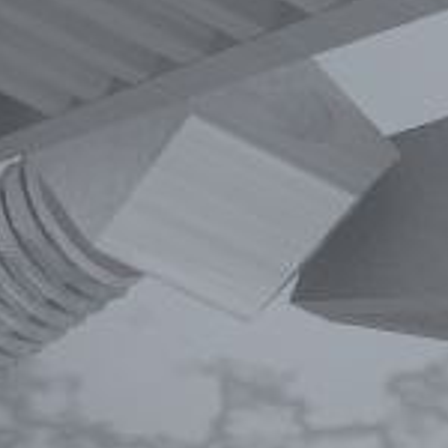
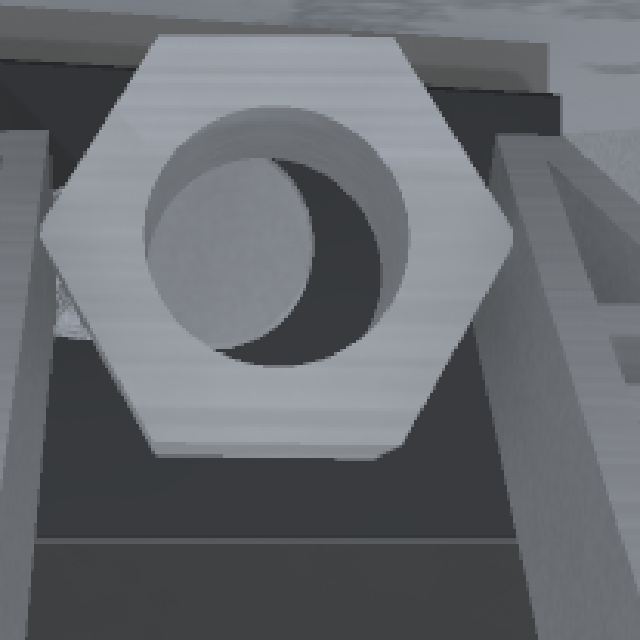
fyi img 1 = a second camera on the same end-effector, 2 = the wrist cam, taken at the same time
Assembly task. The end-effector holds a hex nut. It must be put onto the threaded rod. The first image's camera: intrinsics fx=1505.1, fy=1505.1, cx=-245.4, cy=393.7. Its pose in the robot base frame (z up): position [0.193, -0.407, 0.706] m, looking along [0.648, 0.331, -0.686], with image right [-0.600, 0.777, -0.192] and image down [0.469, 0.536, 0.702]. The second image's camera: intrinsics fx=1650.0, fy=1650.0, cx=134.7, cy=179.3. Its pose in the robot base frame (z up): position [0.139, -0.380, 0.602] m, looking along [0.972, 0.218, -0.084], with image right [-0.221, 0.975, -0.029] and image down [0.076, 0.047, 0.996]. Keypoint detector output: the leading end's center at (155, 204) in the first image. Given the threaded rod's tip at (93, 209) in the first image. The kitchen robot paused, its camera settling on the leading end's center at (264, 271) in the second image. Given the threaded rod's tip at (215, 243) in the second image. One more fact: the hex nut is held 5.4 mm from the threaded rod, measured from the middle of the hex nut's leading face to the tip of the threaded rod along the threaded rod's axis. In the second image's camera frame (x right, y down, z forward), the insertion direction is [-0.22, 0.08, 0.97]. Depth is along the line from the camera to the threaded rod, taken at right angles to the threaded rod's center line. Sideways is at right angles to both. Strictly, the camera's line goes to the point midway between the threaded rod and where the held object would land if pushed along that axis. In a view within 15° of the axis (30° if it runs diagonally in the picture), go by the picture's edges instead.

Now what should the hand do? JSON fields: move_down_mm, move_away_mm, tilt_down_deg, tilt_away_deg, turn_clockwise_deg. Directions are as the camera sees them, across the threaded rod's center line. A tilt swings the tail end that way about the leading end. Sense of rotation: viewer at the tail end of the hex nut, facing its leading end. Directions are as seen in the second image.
{"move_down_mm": -2.4, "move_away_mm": -1.8, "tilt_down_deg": 10, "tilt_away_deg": 13, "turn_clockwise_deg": 0}
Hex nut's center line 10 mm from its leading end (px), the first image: (225, 112)
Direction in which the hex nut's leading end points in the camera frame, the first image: [-0.41, 0.68, 0.61]
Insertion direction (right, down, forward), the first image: [-0.60, 0.47, 0.65]
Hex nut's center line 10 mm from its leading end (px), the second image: (272, 245)
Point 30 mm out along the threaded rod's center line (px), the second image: (361, 222)
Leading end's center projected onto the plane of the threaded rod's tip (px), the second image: (242, 273)
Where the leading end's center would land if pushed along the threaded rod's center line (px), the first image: (109, 237)
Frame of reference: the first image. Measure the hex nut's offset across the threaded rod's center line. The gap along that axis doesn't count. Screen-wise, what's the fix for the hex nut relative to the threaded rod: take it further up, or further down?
Take it further up on the screen.
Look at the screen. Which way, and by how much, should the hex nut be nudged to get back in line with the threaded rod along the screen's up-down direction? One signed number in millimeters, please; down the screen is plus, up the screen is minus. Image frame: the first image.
-2.9 mm
